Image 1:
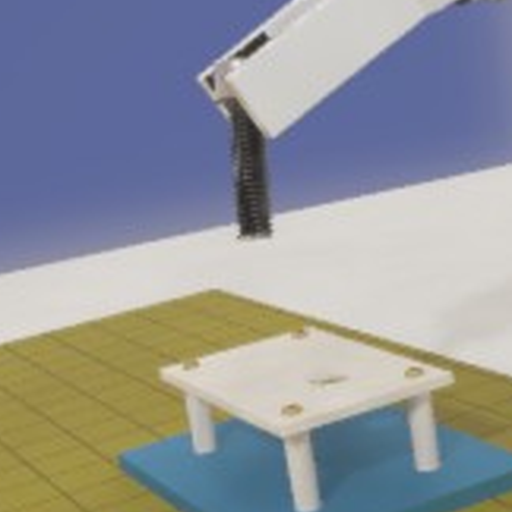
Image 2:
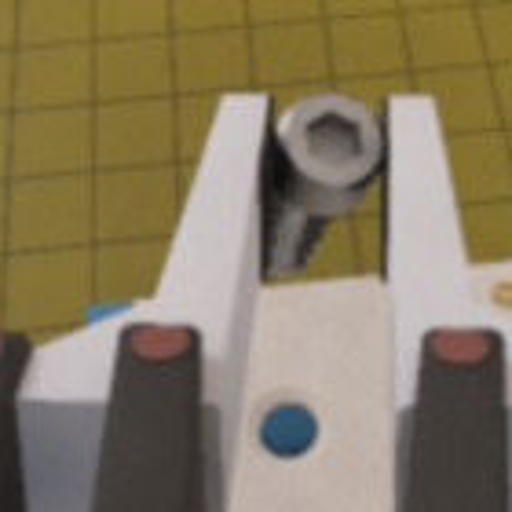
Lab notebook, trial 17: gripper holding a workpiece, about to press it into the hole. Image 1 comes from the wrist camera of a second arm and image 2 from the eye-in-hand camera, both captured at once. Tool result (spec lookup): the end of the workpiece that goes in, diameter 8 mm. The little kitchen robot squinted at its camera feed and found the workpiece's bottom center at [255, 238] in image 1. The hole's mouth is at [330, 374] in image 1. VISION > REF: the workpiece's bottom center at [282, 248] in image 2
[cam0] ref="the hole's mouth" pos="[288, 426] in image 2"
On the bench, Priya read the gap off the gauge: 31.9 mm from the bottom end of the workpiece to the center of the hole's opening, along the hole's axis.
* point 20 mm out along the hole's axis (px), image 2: [283, 366]
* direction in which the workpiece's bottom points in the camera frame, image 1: [0.07, 1.00, -0.04]
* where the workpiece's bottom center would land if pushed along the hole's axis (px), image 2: [290, 354]

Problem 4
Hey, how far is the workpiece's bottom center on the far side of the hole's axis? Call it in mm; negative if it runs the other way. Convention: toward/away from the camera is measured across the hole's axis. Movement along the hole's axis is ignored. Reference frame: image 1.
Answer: -3

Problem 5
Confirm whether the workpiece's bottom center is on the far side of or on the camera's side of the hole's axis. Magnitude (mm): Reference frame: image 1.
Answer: camera's side, 3 mm
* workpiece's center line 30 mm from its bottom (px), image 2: [324, 159]

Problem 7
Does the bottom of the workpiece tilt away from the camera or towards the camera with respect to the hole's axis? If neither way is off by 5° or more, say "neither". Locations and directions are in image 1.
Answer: towards

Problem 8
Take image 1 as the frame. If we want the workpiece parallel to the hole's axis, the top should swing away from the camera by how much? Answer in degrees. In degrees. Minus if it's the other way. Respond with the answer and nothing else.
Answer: -14
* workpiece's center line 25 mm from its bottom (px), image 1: [247, 115]

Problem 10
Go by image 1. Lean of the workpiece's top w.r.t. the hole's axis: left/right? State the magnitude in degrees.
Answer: right, 6°

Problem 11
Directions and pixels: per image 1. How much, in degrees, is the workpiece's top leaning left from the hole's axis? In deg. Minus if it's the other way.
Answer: -6

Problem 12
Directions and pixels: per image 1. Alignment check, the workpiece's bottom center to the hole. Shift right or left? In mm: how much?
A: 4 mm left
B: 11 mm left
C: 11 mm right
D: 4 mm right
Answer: C
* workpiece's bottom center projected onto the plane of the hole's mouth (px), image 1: [280, 387]
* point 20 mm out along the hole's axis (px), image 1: [315, 283]
